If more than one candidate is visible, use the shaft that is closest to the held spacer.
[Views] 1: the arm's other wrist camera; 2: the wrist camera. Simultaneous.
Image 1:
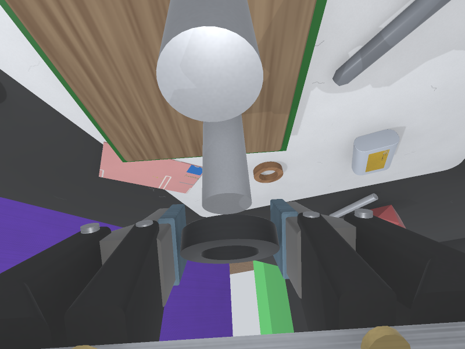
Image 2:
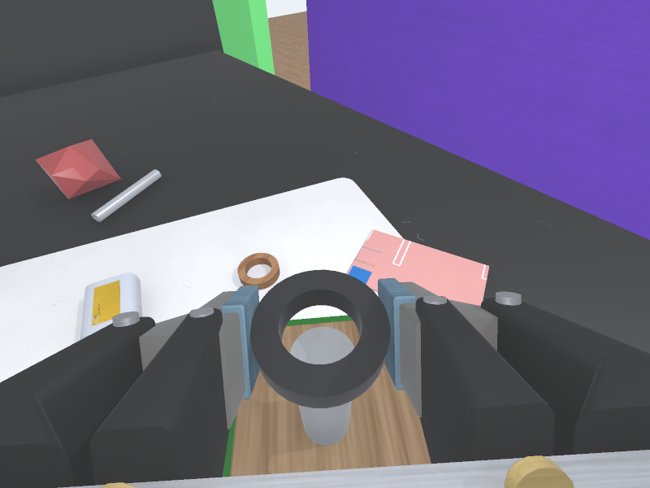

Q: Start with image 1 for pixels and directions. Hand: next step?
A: It's lined up and straight, so push it straight on.

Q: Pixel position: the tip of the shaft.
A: (227, 204)

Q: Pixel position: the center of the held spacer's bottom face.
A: (229, 232)

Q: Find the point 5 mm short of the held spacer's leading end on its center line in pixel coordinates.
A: (229, 245)

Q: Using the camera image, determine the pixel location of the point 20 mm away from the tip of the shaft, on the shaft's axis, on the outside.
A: (229, 256)

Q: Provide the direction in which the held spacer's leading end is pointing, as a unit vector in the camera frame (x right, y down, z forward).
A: [-0.05, -0.84, 0.54]

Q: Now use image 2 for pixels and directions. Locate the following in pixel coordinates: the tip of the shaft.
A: (322, 357)

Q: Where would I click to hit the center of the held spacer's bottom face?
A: (320, 338)

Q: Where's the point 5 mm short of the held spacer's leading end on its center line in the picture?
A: (320, 329)

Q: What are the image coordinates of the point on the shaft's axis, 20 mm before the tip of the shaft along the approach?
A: (320, 321)

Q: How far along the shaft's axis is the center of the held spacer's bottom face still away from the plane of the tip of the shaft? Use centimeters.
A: 1.11 cm

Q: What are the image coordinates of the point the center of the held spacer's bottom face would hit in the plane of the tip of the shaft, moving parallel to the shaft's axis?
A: (321, 356)

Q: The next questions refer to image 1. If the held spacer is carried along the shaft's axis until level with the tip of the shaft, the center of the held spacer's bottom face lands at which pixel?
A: (227, 204)

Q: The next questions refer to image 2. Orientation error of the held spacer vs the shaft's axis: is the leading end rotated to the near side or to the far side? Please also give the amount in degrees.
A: 0°
